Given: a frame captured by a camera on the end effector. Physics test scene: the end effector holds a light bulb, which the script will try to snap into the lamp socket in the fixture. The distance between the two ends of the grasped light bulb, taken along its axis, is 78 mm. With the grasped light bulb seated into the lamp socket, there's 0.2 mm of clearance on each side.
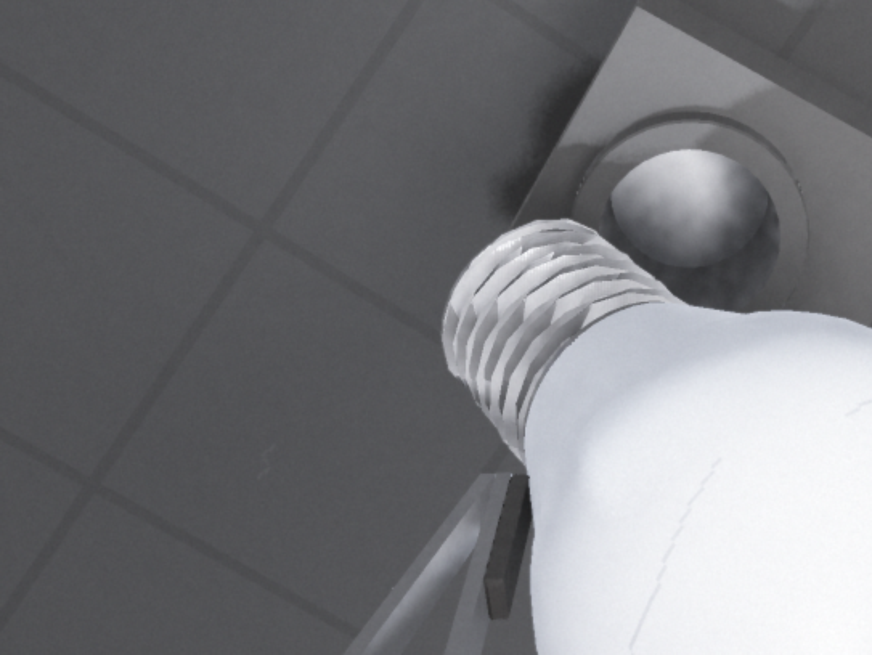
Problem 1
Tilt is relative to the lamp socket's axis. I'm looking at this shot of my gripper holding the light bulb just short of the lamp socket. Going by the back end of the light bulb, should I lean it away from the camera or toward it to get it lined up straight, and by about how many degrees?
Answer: Toward the camera, 3.6°
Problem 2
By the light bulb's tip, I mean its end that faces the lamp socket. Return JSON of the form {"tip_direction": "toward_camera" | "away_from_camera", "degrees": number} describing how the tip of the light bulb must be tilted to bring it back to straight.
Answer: {"tip_direction": "away_from_camera", "degrees": 3.6}
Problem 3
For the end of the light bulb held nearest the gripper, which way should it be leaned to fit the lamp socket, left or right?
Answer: left
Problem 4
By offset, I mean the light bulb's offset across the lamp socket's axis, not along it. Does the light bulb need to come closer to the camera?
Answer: Yes.
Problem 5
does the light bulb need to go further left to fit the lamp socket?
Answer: no
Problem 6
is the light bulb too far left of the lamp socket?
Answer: yes
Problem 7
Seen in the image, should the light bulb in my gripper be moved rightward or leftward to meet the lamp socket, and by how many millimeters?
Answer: Rightward, 19.4 mm
